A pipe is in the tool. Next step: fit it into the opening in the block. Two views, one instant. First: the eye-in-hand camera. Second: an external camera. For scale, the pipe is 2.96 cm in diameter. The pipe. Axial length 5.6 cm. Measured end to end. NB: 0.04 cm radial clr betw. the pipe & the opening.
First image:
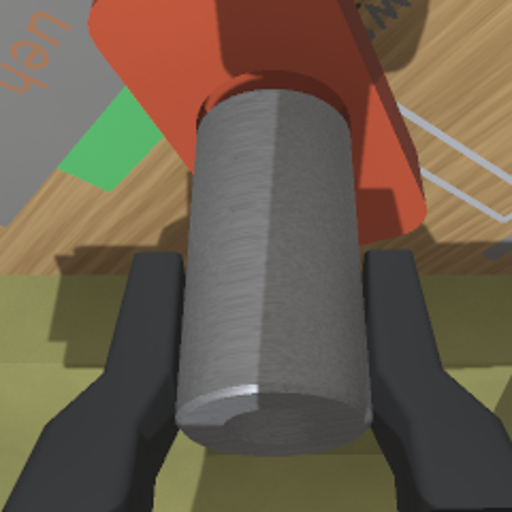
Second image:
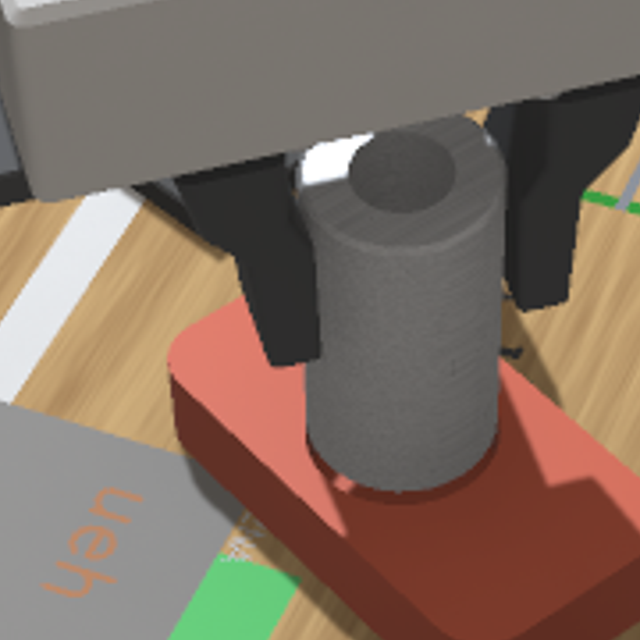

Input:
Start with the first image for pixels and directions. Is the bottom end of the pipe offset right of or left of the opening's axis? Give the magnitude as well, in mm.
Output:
0 mm
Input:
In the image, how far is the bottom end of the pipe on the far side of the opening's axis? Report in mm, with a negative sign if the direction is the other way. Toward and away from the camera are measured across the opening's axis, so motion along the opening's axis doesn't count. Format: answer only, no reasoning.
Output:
0
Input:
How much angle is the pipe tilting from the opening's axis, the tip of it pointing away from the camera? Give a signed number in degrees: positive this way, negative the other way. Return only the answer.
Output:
-5.1
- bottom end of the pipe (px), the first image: [273, 142]
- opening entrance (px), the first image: [273, 130]
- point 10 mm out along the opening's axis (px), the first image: [273, 167]
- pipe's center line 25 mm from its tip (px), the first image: [273, 252]
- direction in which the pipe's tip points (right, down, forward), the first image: [-0.01, -0.81, 0.59]
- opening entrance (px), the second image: [402, 431]
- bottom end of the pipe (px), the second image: [401, 414]
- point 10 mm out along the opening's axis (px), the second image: [401, 387]
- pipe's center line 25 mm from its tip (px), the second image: [401, 311]
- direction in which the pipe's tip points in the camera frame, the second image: [0.01, 0.59, 0.81]
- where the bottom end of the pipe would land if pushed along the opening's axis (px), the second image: [402, 430]
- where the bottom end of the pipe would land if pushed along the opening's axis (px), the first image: [273, 129]
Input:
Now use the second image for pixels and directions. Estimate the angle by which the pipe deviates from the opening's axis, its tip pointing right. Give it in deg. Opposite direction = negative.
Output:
-1.3
